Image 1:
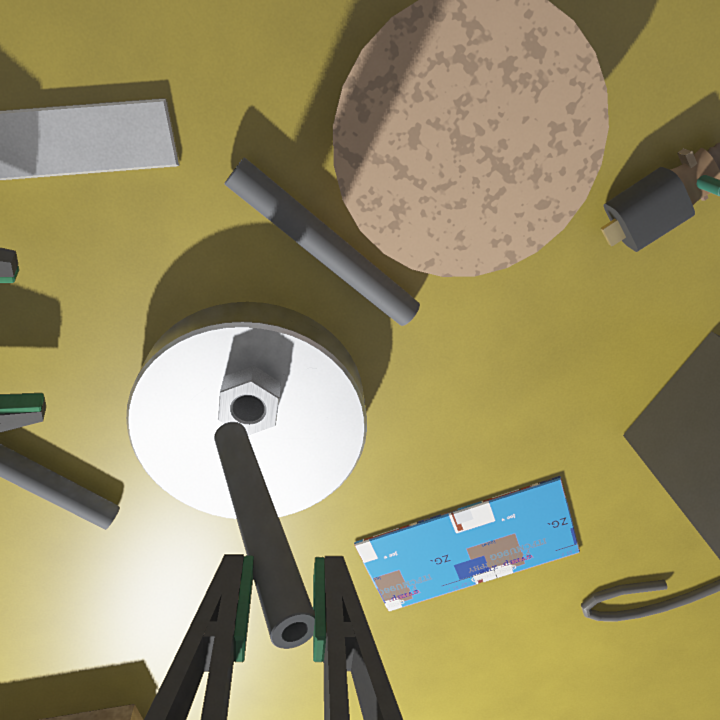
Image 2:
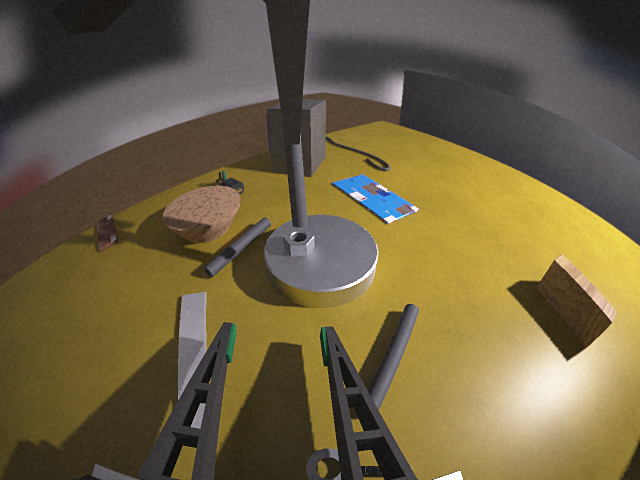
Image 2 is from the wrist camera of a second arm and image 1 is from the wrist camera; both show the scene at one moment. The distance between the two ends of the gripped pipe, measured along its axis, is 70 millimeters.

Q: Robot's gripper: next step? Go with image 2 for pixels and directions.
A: Swing the gripped pipe's back end 2 degrees to the right and 17 degrees nearer to the camera, pivoting on its leading end. Move the gripped pipe 1 mm to the left and 4 mm further from the camera. Then push it straight in.
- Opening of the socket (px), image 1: (248, 409)
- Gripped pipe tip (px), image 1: (230, 435)
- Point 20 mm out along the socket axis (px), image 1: (241, 449)
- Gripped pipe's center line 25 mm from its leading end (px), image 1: (248, 489)
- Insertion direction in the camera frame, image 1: [-0.07, -0.47, 0.88]
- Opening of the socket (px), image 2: (298, 236)
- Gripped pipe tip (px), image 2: (300, 225)
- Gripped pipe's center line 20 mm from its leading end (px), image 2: (297, 193)
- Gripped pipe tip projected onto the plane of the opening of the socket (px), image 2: (301, 240)
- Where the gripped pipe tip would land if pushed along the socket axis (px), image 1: (235, 412)
